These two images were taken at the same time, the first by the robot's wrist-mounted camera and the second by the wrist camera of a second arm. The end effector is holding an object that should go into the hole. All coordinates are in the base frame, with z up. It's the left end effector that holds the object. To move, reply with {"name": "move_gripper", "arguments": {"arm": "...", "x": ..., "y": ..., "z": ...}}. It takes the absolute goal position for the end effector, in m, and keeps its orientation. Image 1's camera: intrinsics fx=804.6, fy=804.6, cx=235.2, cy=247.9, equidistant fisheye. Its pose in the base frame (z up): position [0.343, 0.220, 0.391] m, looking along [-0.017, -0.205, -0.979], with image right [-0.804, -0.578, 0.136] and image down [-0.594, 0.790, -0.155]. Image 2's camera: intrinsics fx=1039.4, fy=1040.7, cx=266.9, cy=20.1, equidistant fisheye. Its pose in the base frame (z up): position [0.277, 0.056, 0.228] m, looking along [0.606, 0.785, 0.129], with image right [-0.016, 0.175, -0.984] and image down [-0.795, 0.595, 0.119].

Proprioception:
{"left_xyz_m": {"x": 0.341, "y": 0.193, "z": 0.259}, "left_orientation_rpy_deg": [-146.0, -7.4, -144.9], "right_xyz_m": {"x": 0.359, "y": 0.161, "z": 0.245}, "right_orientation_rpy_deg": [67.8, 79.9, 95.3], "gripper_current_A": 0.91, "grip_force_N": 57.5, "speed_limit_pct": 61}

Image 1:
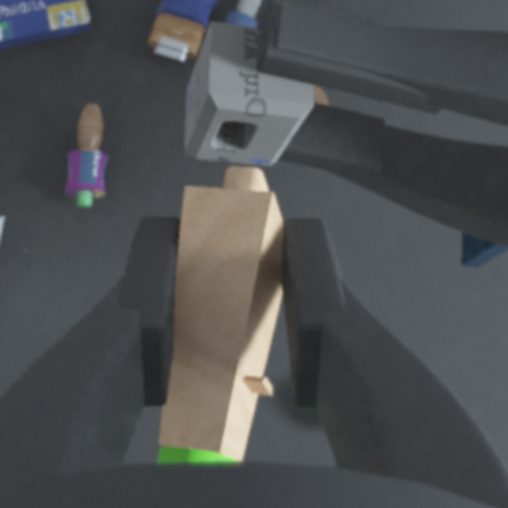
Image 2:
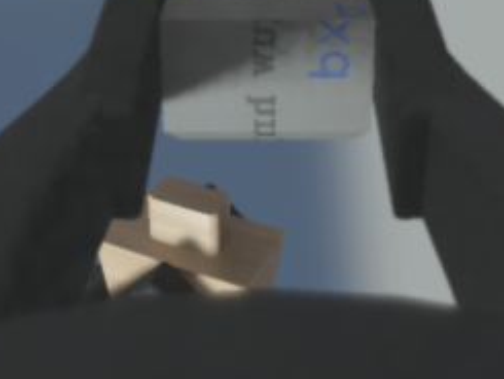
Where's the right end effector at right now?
{"x": 0.359, "y": 0.161, "z": 0.245}

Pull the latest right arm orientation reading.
[67.8, 79.9, 95.3]

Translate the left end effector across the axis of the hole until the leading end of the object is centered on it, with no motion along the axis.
{"name": "move_gripper", "arguments": {"arm": "left", "x": 0.341, "y": 0.195, "z": 0.249}}
